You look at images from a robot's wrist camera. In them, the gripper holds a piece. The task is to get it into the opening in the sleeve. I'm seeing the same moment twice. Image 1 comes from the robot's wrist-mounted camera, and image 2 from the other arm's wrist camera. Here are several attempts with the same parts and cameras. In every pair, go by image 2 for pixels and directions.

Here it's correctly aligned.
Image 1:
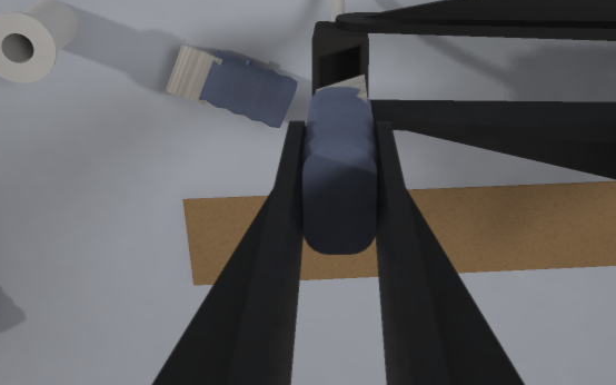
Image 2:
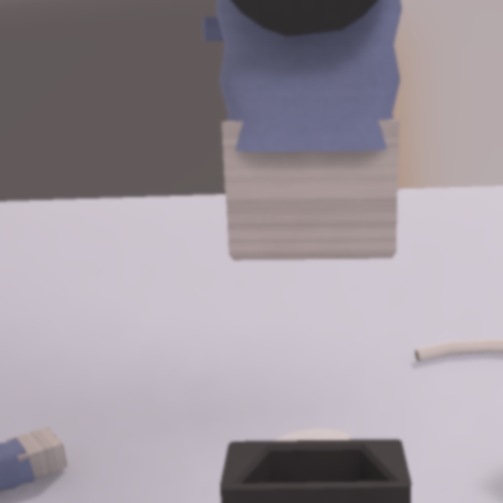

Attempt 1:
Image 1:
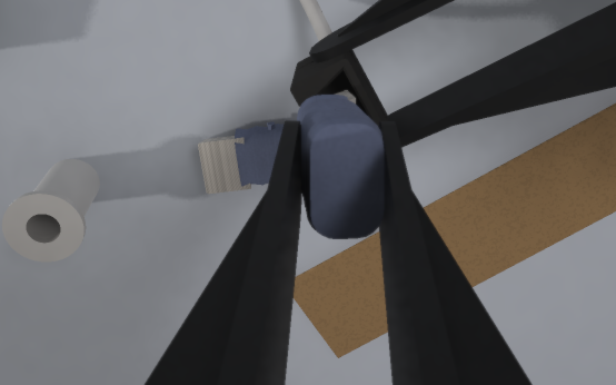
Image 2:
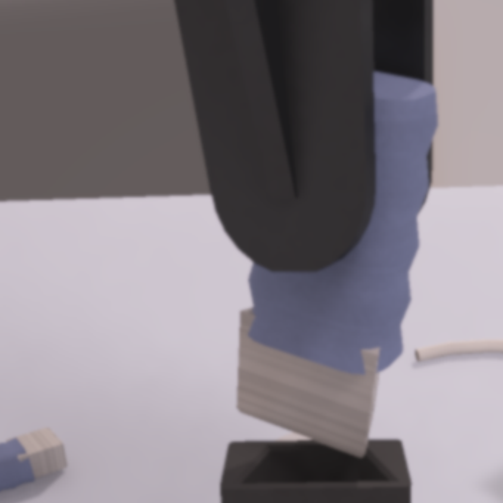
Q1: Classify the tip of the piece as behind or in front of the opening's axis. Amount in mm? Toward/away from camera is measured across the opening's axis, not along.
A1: 4.7 mm behind
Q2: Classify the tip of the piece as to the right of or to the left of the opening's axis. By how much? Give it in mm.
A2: 0.3 mm right
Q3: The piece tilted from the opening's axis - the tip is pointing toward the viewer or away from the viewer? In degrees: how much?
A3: 10° away
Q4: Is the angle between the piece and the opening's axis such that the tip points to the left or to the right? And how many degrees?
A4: 5° left
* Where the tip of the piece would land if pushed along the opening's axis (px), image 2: (317, 447)
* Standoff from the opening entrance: 4.4 mm

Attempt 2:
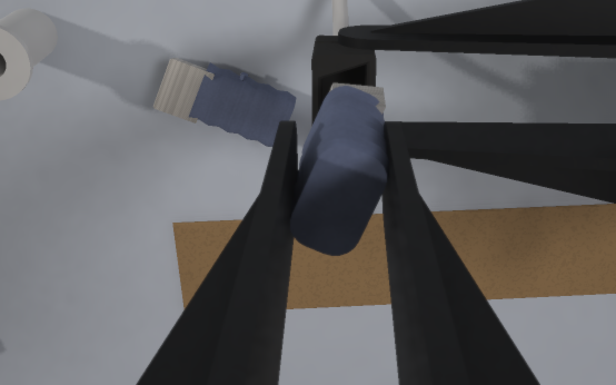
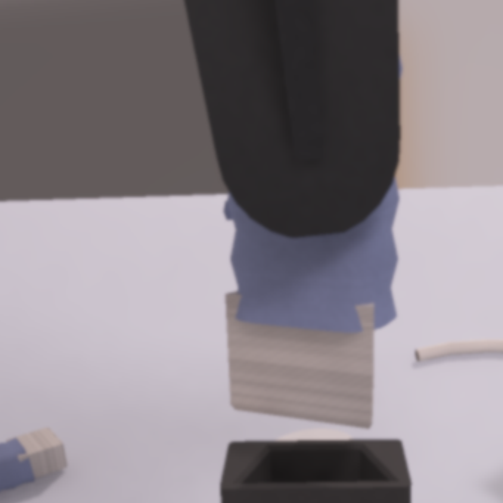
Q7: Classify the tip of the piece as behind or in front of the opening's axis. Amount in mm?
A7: 0.0 mm
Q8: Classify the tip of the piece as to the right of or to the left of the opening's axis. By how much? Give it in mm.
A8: 0.1 mm right
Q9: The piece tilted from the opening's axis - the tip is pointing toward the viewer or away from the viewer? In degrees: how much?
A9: 1° toward
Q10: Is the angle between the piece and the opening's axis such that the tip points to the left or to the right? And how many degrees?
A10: 0°
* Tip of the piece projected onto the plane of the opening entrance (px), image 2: (316, 462)
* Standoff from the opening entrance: 7.9 mm
